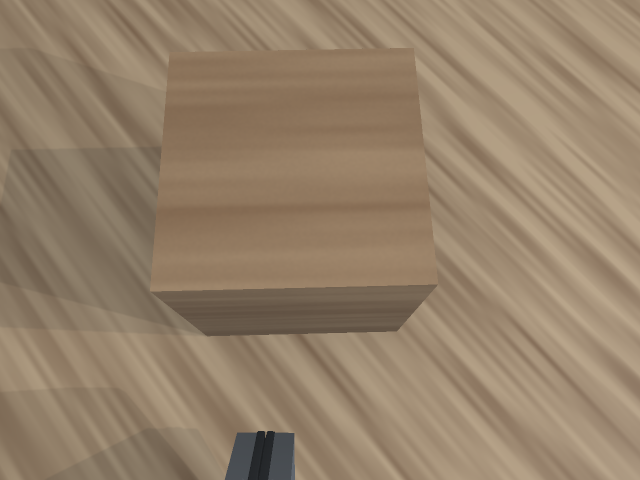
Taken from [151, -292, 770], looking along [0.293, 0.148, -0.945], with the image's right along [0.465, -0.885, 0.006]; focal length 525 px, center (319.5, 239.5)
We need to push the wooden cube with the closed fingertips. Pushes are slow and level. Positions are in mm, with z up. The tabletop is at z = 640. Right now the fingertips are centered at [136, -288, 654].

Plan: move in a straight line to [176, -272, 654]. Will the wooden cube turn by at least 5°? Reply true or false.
false

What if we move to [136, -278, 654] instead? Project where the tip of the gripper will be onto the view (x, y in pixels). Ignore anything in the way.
[224, 454]
